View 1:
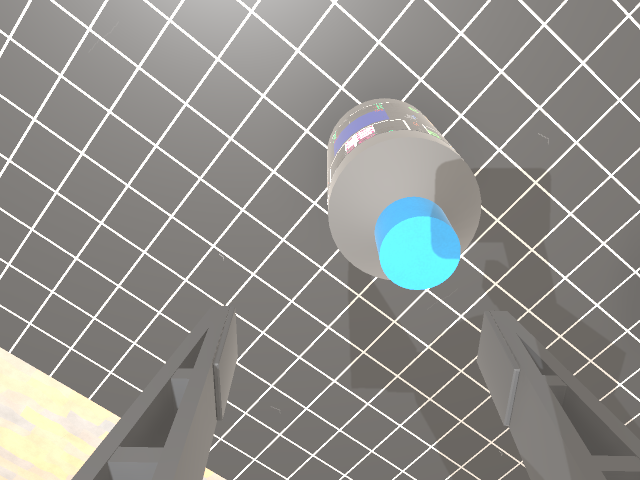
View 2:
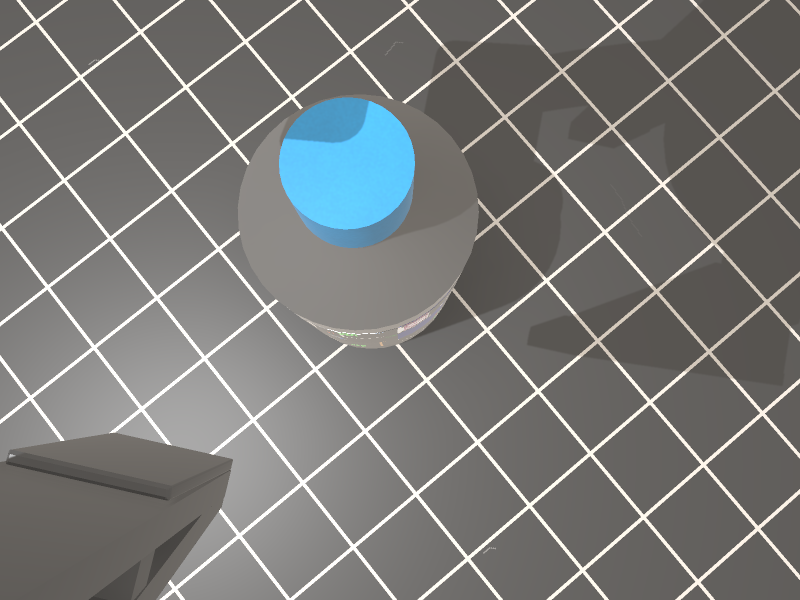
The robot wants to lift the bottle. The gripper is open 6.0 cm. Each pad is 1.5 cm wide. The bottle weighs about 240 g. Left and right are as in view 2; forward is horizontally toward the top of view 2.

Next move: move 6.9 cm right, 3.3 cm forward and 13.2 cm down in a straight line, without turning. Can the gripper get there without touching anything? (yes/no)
yes
